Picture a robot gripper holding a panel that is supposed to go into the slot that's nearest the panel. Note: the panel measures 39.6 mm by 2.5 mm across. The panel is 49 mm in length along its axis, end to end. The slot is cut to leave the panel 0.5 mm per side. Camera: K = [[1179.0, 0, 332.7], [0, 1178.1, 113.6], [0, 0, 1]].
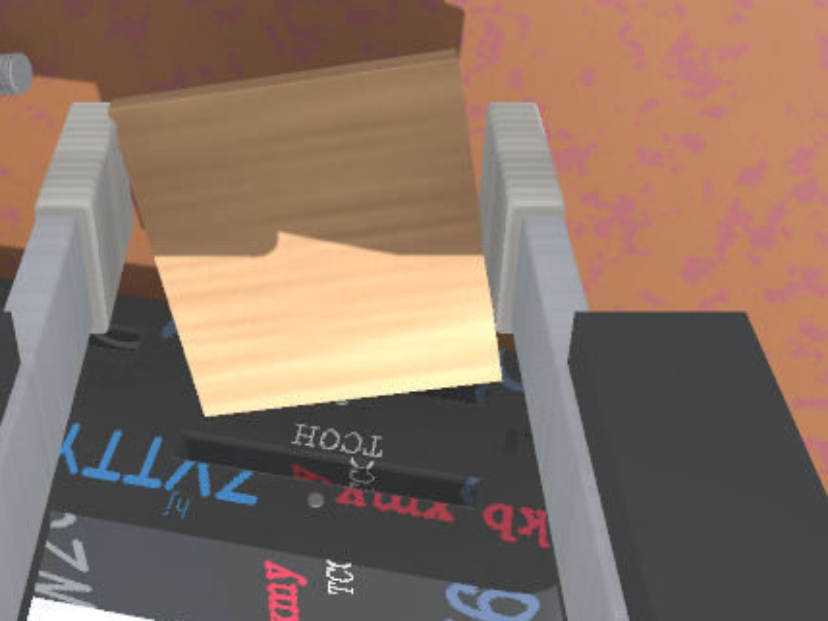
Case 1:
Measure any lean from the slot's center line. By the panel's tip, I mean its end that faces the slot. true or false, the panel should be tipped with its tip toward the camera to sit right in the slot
false
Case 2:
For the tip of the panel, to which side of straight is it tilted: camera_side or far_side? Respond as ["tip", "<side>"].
["tip", "camera_side"]
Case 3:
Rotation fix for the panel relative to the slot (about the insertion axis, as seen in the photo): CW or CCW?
CW
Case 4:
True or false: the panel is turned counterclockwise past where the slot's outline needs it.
True
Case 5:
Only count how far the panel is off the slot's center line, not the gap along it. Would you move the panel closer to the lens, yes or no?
Yes
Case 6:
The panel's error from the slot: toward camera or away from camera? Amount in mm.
Away from camera, 3.4 mm.
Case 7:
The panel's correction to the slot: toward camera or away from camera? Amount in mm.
Toward camera, 3.4 mm.
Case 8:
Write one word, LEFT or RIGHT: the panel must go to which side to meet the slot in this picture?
LEFT
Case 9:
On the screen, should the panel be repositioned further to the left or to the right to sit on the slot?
It should be repositioned further to the left.
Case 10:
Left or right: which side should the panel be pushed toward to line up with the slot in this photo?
left
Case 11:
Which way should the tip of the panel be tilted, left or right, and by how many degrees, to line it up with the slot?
Left, 9 degrees
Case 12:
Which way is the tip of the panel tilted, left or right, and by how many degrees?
Right, 9 degrees
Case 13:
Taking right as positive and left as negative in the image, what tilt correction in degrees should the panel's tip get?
-9°
